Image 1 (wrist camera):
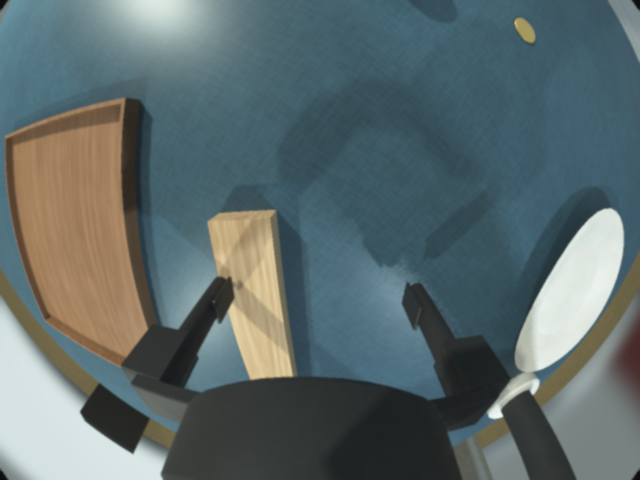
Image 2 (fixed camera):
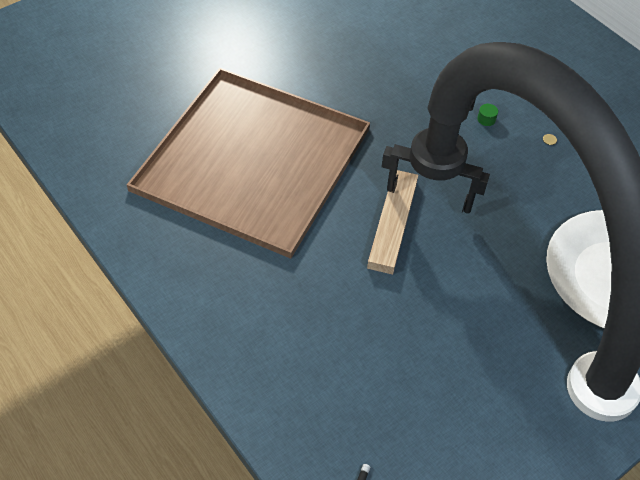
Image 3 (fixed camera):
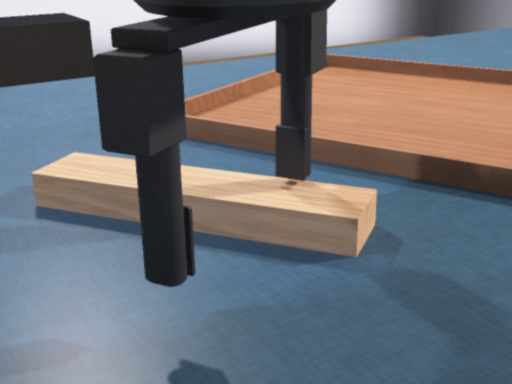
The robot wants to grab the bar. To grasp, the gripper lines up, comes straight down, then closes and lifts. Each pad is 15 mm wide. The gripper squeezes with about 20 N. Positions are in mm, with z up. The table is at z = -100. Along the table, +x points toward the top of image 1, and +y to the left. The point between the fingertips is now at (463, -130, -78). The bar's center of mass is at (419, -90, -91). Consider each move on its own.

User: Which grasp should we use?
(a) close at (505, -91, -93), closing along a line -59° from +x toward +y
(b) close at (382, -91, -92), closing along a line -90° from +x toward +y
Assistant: (b)
